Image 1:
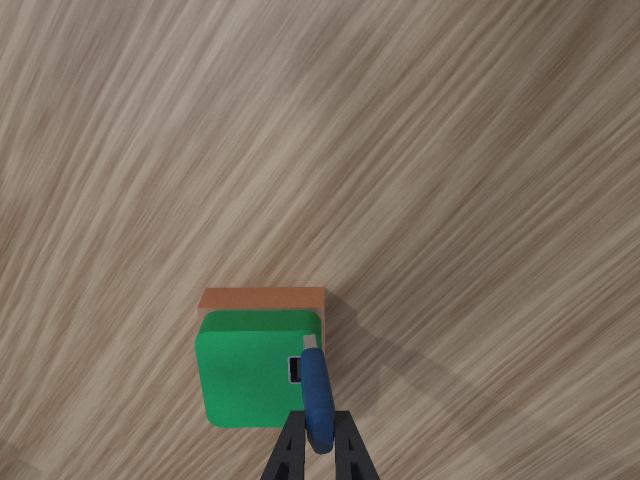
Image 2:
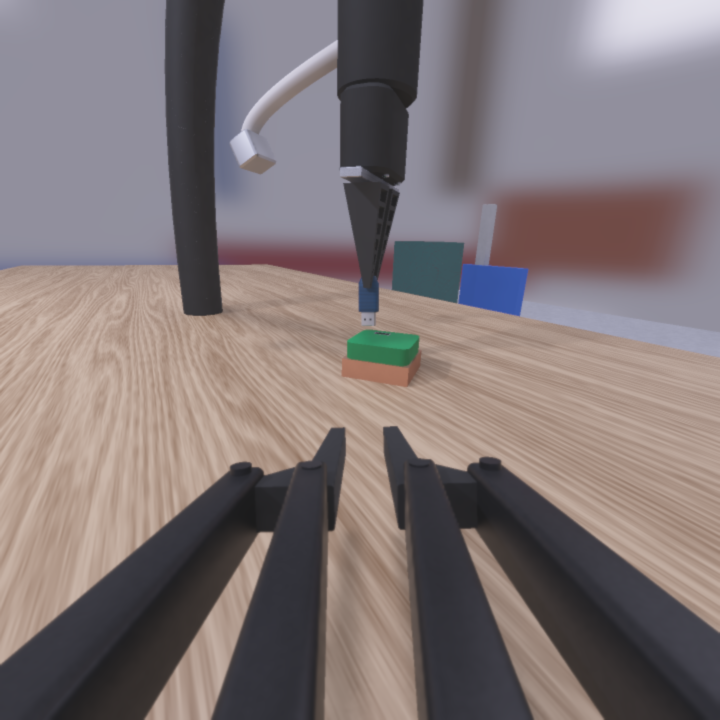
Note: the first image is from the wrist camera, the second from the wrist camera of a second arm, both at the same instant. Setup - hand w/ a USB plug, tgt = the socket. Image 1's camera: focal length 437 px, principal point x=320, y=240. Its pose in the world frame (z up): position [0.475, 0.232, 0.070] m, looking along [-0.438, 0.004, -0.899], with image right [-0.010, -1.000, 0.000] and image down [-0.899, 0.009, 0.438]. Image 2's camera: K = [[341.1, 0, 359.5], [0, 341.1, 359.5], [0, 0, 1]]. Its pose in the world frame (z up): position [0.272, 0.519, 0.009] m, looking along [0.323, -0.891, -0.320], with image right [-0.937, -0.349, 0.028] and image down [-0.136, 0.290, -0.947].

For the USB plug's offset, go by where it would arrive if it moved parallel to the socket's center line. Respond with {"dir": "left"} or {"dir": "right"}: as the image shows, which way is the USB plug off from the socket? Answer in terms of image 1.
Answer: {"dir": "right"}
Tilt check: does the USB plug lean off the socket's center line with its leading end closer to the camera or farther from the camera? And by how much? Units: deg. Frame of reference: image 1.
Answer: Farther, 5°
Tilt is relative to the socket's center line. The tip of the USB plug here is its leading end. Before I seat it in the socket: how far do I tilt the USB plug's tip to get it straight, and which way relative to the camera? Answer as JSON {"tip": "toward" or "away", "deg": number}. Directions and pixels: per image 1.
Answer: {"tip": "toward", "deg": 5}
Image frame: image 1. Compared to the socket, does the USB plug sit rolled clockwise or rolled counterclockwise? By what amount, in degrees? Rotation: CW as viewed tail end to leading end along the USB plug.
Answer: Clockwise, 1°
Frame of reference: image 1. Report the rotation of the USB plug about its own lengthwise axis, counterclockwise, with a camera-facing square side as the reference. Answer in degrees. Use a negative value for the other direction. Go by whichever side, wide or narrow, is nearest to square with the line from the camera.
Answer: -7
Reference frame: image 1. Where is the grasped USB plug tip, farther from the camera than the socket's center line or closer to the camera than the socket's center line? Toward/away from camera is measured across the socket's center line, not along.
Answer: Closer
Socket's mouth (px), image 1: x=296, y=370
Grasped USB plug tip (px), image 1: x=309, y=348
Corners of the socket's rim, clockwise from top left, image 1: x=289, y=357, x=302, y=357, x=303, y=382, x=290, y=382
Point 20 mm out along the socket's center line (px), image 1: x=293, y=409
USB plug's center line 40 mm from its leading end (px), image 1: x=322, y=430
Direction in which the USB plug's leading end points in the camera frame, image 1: [-0.11, -0.36, 0.93]
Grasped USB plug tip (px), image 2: x=368, y=325
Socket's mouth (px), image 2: x=382, y=333
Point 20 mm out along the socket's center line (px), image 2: x=383, y=310
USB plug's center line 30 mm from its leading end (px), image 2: x=368, y=291
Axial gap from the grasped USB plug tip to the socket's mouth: 4.4 mm
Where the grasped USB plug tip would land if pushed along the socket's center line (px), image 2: x=368, y=330
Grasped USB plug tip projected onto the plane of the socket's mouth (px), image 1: x=309, y=340
